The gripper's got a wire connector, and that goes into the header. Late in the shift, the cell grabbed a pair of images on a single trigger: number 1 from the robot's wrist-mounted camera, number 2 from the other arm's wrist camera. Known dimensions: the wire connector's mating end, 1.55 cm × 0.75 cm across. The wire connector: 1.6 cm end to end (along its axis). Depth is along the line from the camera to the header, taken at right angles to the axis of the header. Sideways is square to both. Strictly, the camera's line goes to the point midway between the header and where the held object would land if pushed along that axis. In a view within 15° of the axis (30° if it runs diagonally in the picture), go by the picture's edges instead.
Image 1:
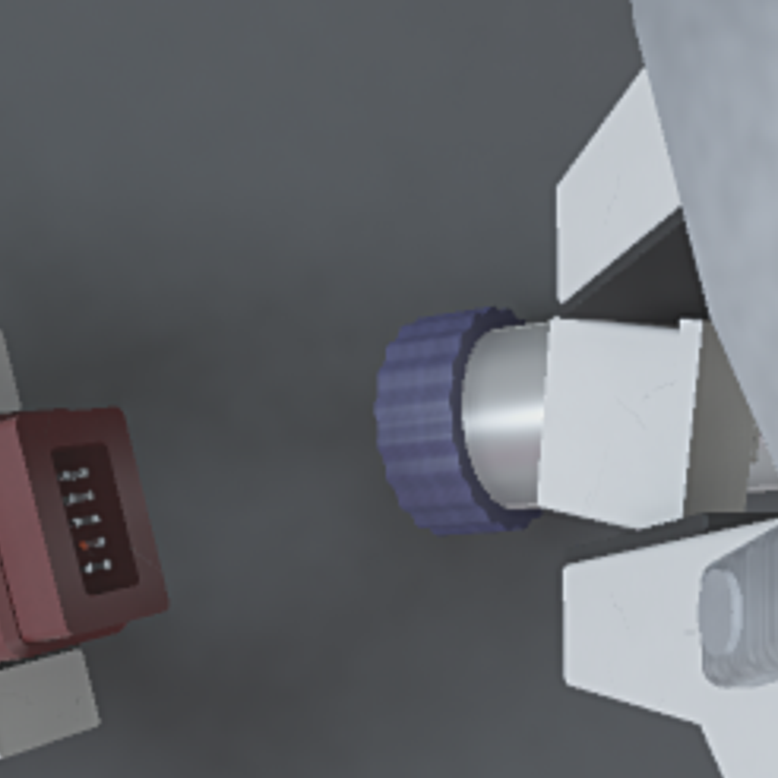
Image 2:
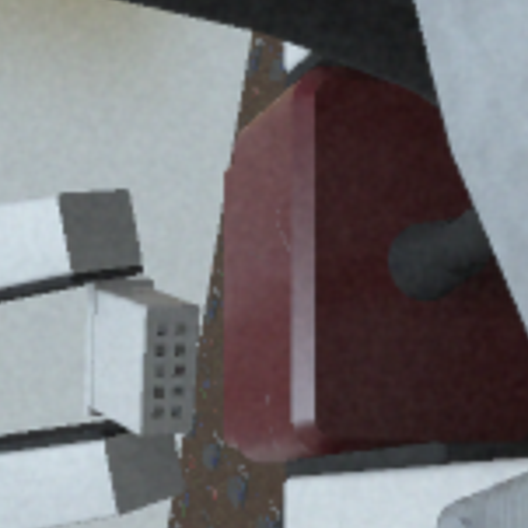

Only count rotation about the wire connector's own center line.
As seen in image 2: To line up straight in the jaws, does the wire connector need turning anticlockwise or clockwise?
Anticlockwise
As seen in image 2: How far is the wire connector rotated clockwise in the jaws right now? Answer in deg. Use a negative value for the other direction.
+8
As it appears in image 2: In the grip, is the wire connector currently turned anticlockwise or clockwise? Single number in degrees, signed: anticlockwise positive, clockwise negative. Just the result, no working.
-8
